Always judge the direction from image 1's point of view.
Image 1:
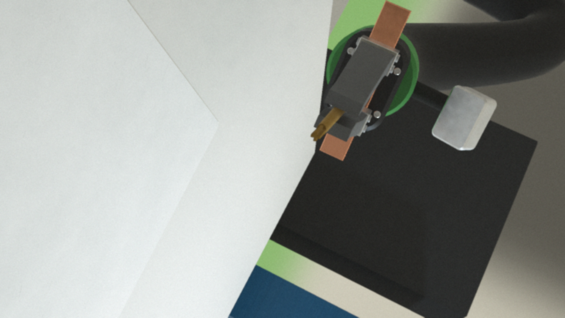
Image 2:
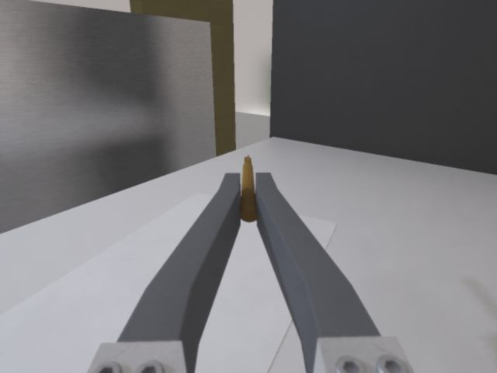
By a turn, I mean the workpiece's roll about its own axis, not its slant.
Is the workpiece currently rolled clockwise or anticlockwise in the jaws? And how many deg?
anticlockwise, 13°
